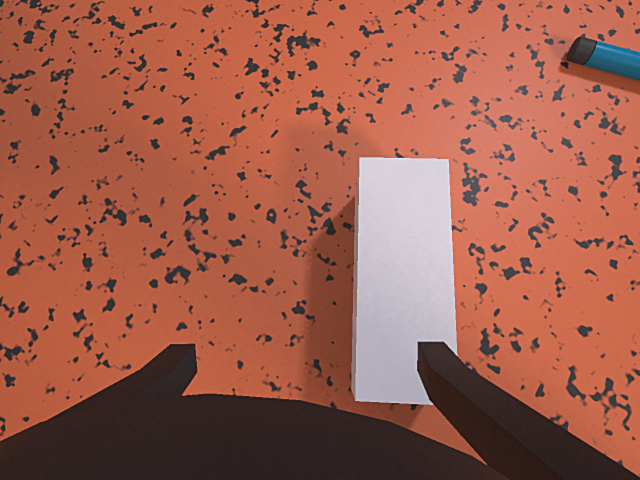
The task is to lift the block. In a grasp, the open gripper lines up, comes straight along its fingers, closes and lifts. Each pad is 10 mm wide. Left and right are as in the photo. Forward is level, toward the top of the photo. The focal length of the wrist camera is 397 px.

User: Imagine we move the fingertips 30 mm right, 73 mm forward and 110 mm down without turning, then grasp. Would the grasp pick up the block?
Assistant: No
